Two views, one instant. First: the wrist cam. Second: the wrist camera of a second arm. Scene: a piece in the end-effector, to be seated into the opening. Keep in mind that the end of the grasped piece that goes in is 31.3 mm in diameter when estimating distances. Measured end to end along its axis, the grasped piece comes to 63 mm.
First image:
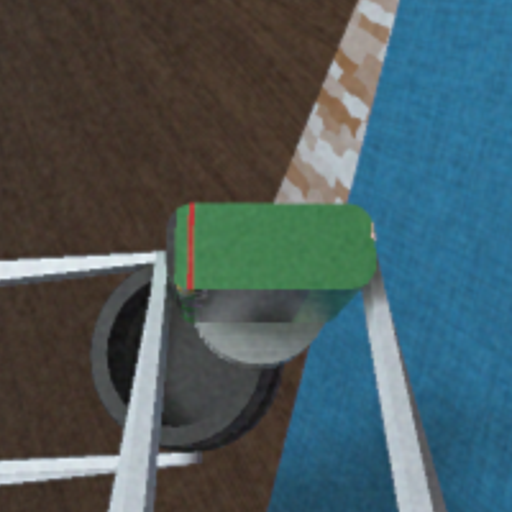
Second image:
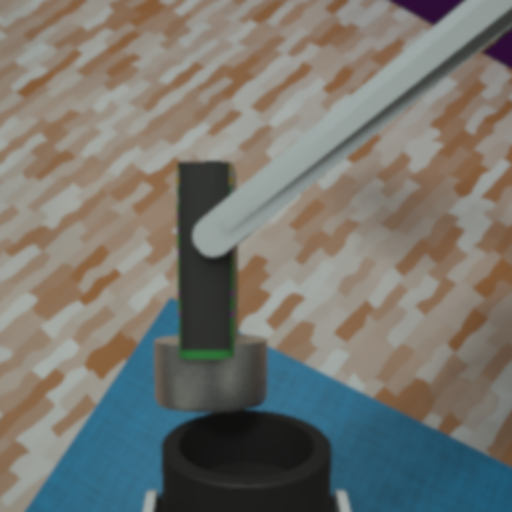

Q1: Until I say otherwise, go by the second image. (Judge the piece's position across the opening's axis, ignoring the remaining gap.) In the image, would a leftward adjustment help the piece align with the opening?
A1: No

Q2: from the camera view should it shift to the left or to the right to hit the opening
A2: to the right

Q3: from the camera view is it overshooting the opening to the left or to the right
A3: to the left

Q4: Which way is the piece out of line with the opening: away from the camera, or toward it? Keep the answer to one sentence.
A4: It is out of line away from the camera.

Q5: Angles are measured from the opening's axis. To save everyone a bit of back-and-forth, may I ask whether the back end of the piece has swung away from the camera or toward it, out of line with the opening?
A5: Away

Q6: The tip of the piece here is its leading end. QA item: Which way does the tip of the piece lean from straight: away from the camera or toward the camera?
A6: The tip leans 11.1° toward the camera.
